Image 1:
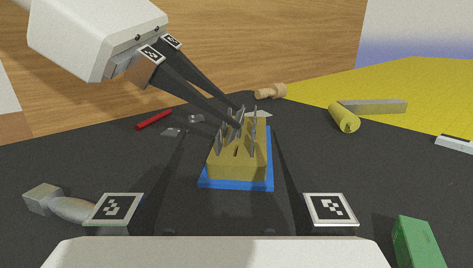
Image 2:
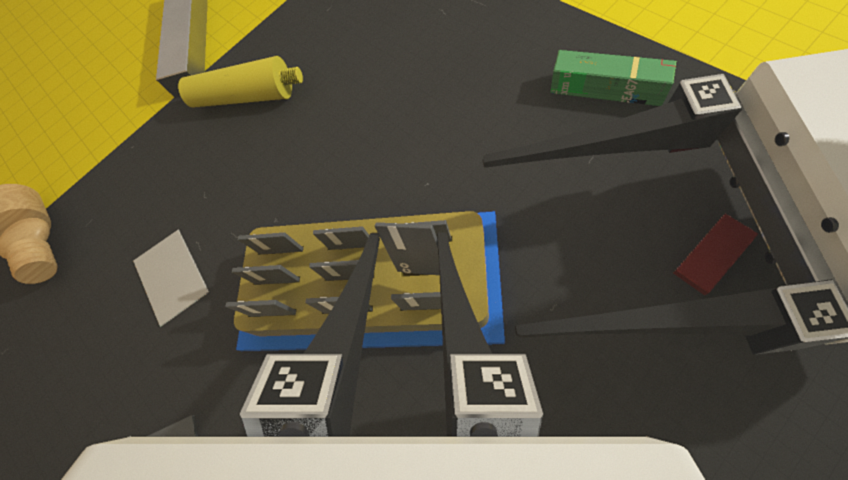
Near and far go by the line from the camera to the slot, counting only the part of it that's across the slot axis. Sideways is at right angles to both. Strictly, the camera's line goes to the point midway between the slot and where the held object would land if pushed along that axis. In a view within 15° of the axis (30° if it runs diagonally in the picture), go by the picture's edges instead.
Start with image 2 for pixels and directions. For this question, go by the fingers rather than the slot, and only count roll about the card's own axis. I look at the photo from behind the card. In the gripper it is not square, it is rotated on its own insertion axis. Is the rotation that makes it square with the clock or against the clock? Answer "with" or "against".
against

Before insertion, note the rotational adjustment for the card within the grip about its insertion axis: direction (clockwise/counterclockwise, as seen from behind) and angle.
Counterclockwise, 16°

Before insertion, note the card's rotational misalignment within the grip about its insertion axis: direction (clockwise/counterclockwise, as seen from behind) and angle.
Clockwise, 16°

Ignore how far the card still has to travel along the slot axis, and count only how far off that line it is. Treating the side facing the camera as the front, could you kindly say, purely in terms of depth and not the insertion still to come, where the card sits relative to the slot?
In front of it

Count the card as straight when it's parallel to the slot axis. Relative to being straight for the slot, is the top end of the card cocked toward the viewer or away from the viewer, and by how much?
Away from the viewer, 18°

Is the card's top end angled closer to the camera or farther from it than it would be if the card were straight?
It's angled farther from the camera.

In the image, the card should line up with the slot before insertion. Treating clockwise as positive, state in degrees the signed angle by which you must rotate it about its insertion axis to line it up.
-12°

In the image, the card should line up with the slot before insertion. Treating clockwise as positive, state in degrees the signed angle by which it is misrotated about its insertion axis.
+12°
